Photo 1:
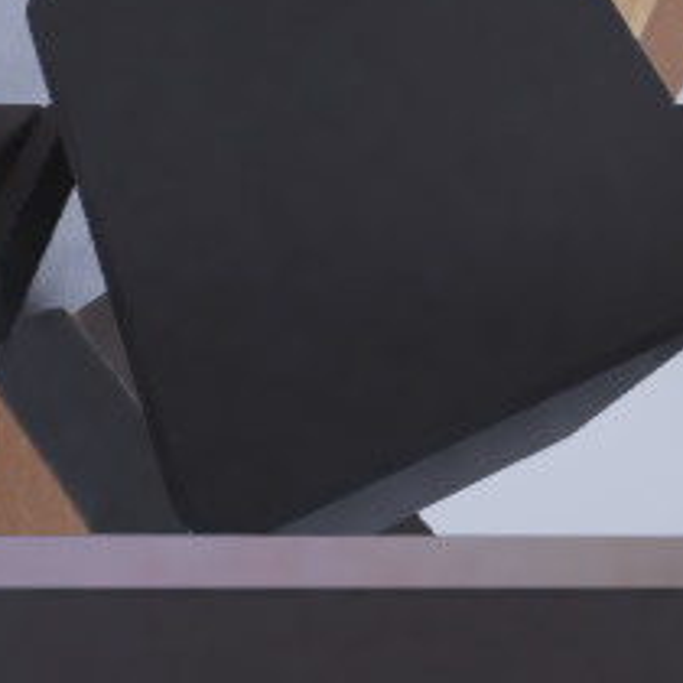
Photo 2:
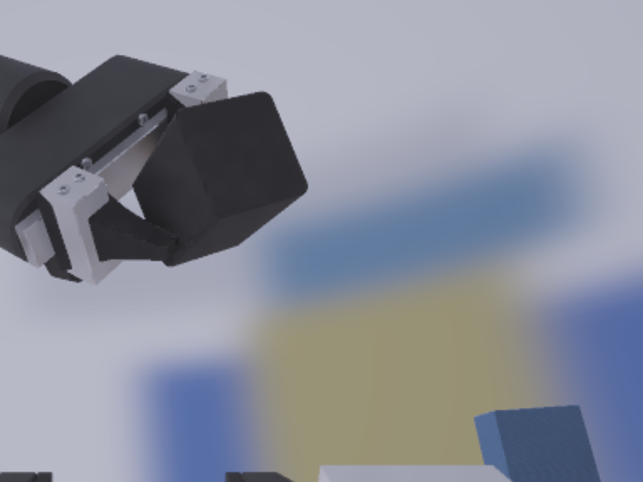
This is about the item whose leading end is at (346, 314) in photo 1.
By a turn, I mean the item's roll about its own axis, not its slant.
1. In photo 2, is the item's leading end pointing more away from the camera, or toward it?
toward

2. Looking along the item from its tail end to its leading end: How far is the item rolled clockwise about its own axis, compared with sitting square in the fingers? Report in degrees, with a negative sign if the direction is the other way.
-23.5
